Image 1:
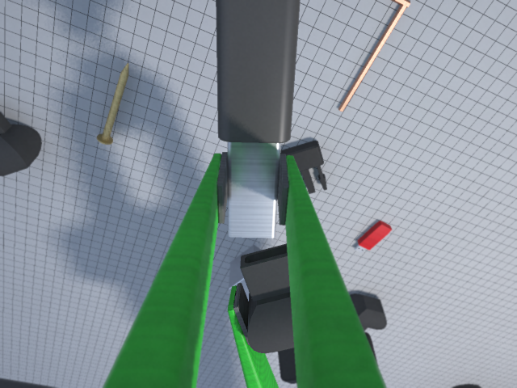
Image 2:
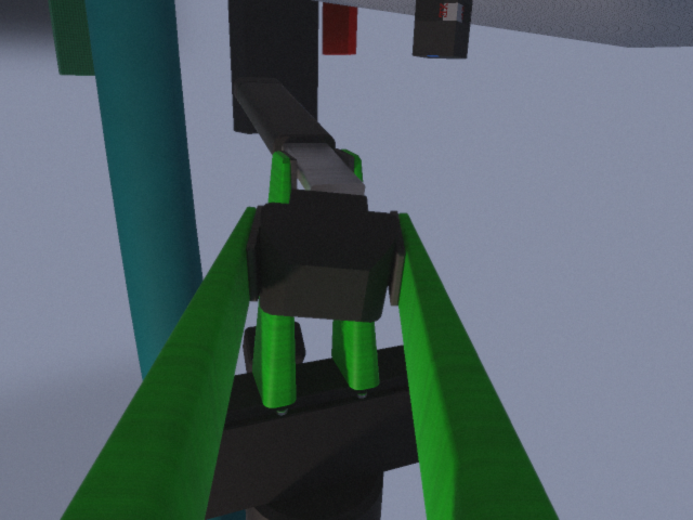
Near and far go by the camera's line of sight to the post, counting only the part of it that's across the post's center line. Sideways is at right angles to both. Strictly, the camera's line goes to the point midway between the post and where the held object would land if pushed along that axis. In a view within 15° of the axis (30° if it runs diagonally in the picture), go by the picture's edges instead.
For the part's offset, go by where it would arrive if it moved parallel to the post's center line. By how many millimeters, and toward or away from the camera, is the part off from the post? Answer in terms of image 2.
4 mm toward the camera.
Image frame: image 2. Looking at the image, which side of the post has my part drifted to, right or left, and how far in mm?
Left, 5 mm
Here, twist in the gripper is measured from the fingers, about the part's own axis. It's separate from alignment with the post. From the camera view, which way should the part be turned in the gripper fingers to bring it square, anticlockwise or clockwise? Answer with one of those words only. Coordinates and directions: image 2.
anticlockwise
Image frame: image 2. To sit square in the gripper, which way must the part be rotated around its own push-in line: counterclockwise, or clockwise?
It must be rotated counterclockwise, by 3 degrees.
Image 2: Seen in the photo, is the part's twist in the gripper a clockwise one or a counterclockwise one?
It's a clockwise twist.
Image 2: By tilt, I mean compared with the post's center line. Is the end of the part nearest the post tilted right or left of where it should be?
right
